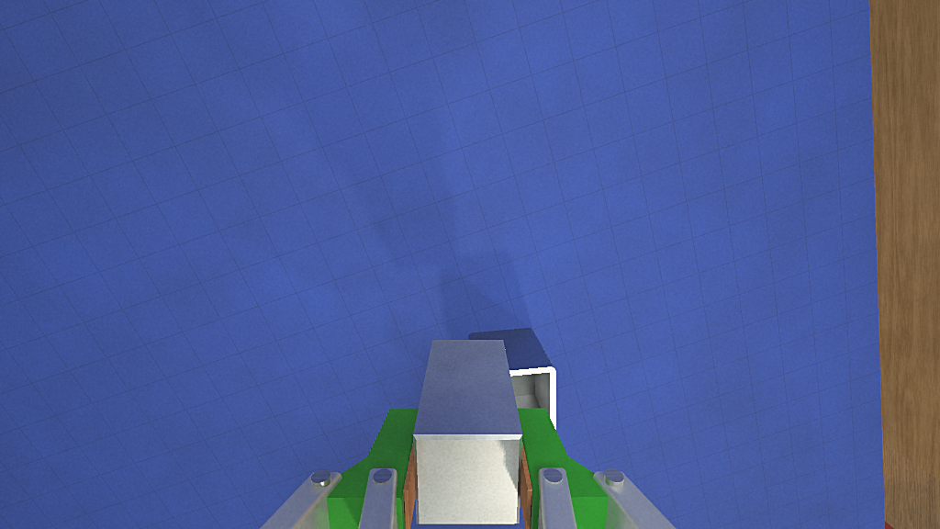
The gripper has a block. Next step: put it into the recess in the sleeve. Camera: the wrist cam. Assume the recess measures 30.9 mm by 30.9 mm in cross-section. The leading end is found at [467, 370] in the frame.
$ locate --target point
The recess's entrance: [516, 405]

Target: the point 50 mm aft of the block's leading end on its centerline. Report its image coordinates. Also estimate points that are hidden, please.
[467, 453]
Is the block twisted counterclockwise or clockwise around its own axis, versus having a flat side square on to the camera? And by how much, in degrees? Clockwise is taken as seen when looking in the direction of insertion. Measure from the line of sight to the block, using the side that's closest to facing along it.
0°
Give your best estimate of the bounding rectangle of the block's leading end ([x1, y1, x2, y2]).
[435, 340, 500, 399]
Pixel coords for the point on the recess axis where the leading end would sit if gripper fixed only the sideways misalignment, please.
[518, 410]
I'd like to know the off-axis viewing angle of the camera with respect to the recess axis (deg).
37°
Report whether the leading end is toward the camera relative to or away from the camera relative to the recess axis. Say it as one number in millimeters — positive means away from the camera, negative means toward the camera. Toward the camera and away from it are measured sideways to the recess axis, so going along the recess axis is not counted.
-25.3
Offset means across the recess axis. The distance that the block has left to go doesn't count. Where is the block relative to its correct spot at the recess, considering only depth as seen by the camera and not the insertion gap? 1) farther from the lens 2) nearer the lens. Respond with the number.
2
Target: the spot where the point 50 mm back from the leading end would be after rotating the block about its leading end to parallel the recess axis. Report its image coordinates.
[480, 456]
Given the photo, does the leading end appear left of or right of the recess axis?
left
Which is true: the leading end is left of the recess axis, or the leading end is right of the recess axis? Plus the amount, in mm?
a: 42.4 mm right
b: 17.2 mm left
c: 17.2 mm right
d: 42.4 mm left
b
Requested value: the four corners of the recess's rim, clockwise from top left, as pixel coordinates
[481, 378], [549, 372], [550, 431], [484, 438]
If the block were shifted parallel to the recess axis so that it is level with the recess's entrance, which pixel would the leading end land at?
[467, 366]
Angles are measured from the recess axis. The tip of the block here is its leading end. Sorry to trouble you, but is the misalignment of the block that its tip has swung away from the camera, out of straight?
Yes
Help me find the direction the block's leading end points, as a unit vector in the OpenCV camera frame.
[-0.01, -0.24, 0.97]
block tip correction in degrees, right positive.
-4
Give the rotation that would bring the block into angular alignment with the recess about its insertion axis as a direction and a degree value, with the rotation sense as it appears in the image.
anticlockwise 4 deg
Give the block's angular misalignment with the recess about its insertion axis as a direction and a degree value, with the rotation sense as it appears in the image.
clockwise 4 deg
